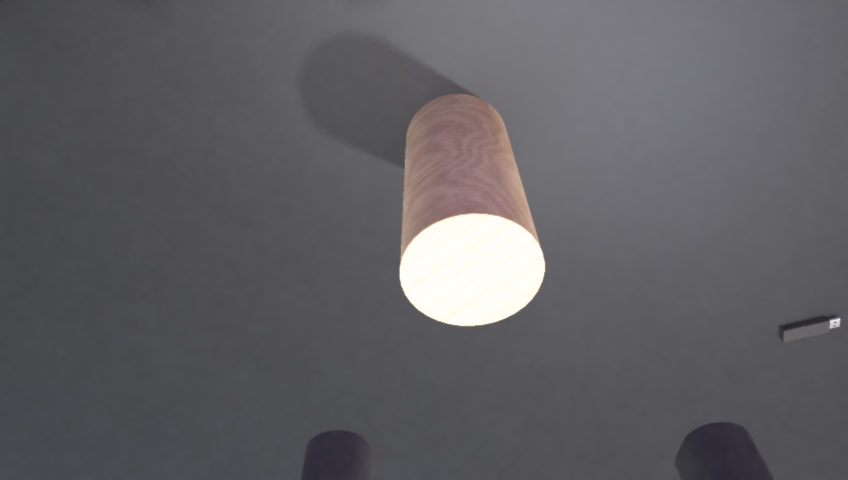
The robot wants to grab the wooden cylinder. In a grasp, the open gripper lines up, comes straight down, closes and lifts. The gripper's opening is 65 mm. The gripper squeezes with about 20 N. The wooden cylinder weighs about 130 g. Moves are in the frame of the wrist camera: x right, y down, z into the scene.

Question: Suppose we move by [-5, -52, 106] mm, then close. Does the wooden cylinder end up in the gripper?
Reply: Yes

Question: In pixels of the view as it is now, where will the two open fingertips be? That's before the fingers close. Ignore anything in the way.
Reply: [385, 224] and [544, 220]

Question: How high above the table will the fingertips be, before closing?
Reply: 74 mm
